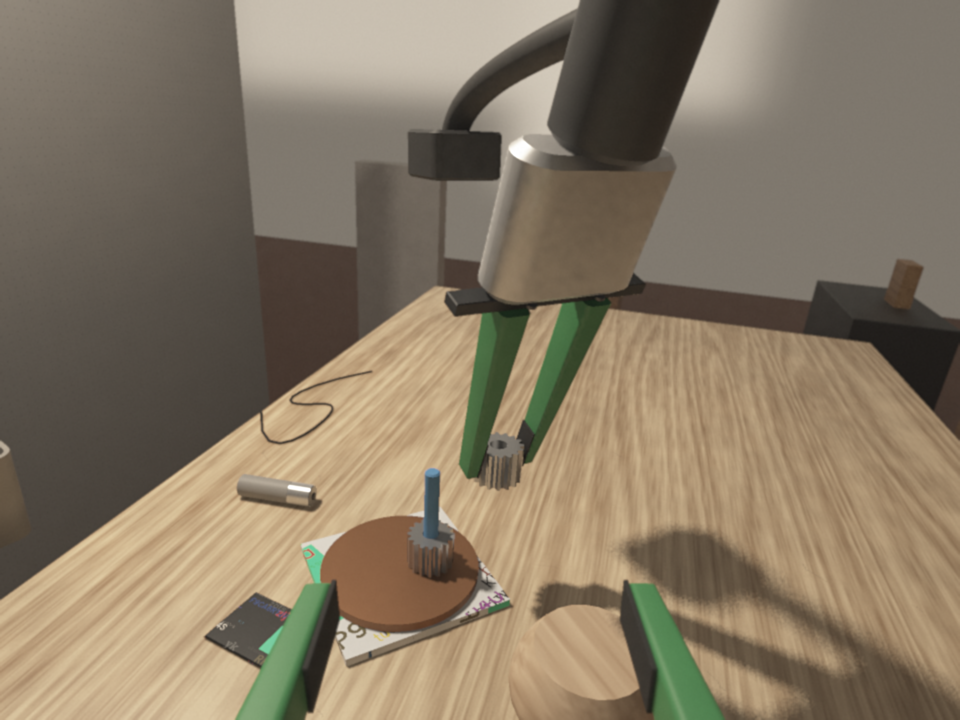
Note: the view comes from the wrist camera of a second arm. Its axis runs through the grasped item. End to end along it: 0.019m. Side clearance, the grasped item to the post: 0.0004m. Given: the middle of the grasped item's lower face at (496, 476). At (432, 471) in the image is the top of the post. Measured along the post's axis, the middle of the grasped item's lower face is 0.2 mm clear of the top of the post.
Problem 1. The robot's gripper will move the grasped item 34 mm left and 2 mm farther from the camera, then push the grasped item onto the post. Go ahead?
Yes. It's already straight, so go ahead.
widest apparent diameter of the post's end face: 12 px
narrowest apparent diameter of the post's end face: 7 px
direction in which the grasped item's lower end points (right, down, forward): [-0.05, 0.92, 0.38]
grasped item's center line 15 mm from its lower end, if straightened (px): (498, 451)
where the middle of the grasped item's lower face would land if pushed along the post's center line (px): (496, 476)
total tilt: 0°
